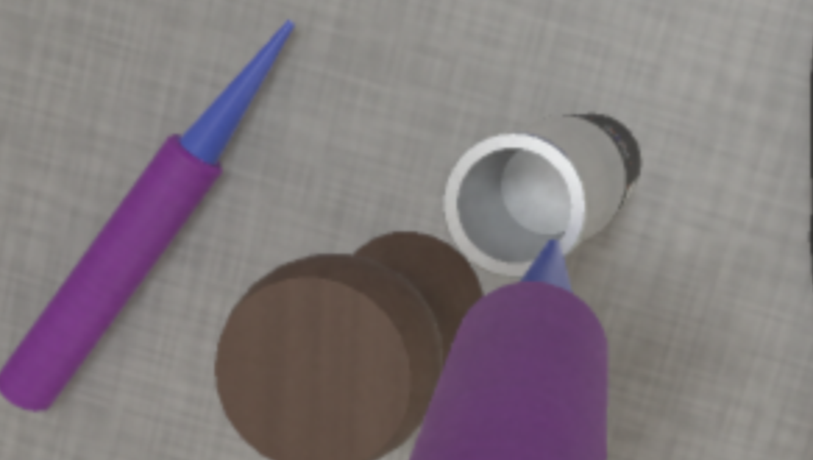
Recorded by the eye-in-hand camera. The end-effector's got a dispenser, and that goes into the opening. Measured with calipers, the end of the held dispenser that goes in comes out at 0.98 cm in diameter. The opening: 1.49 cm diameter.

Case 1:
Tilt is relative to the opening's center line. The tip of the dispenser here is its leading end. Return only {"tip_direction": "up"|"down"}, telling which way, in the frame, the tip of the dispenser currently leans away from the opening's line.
{"tip_direction": "up"}
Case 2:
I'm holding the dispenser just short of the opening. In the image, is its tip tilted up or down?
Up
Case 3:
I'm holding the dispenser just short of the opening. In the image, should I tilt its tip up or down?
Down
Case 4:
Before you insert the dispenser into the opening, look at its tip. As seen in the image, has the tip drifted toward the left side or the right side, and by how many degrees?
The left side, 3.3 degrees
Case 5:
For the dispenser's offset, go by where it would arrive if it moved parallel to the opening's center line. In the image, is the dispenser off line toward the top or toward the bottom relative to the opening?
Toward the bottom
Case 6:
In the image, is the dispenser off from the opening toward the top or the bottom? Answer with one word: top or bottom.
bottom
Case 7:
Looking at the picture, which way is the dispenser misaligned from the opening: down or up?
Down
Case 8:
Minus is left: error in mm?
6.0 mm
